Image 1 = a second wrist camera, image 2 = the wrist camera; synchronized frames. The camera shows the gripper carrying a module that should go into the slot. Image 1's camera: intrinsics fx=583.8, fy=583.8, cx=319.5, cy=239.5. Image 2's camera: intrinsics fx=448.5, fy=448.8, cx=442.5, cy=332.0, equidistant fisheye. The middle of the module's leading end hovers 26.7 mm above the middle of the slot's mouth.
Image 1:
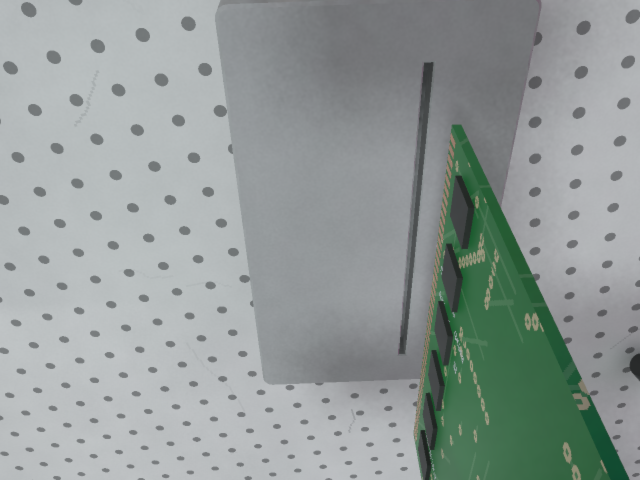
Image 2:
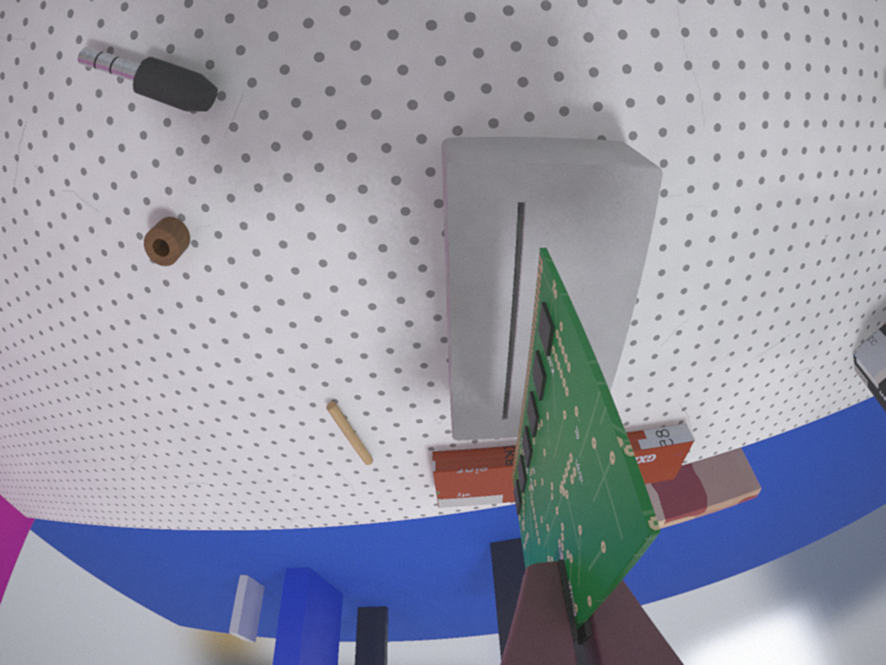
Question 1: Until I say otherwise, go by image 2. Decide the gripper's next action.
It's lined up and straight, so slide it straight in.
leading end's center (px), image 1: (431, 312)
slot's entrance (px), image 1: (413, 236)
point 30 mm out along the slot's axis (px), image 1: (434, 322)
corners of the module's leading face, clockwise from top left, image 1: (450, 135), (459, 135), (419, 427), (413, 427)
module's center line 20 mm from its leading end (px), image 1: (450, 386)
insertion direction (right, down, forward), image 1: [-0.03, -0.62, 0.79]
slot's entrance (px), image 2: (512, 330)
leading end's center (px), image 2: (526, 387)
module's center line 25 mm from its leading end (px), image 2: (542, 457)
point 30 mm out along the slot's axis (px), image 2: (528, 395)
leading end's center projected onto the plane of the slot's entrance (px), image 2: (513, 330)
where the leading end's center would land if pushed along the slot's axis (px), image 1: (412, 236)
